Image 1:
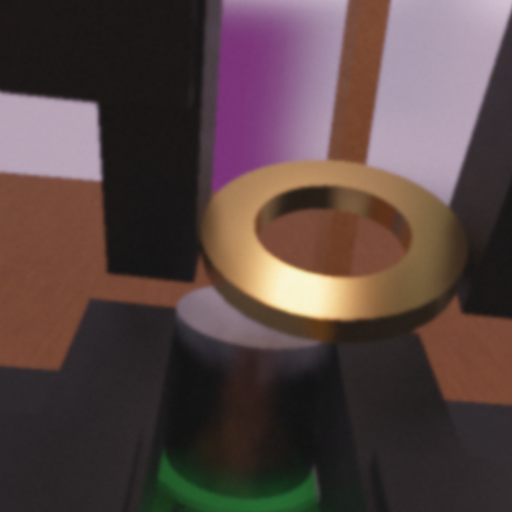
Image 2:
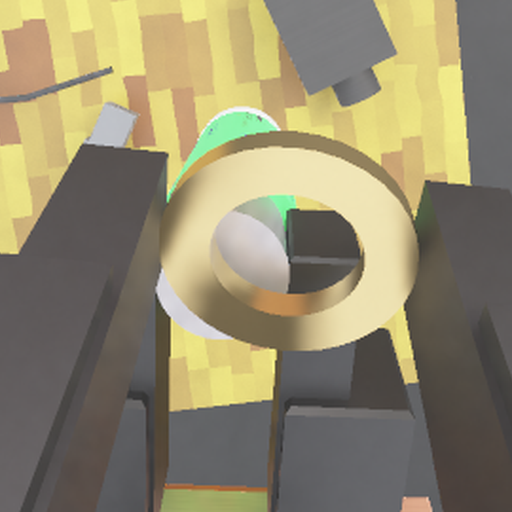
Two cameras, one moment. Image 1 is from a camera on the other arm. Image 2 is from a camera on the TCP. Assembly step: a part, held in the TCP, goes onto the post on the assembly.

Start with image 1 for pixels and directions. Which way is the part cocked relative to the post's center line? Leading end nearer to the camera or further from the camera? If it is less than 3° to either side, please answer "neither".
Further
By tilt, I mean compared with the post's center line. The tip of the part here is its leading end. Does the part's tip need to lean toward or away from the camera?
It needs to lean toward the camera.
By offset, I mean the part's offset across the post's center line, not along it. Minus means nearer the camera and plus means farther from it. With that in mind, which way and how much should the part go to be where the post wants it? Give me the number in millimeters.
-10 mm
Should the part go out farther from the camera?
No
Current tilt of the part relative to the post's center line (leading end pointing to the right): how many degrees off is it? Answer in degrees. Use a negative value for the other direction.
2.8
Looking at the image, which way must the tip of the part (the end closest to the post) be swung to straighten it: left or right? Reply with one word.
left
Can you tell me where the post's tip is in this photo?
(257,313)
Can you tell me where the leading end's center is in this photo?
(329,252)
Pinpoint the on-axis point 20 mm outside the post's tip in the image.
(276,165)
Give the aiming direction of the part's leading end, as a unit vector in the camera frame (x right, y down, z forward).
[-0.01, 0.78, 0.62]
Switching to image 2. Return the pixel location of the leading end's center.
(289,238)
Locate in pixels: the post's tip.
(222,275)
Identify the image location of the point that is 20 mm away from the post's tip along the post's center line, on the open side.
(212,334)
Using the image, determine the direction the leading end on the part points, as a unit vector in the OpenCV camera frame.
[0.09, -0.48, 0.87]
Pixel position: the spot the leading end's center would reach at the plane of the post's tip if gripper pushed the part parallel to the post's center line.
(287,224)
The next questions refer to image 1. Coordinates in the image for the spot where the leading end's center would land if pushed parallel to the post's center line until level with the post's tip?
(322,297)
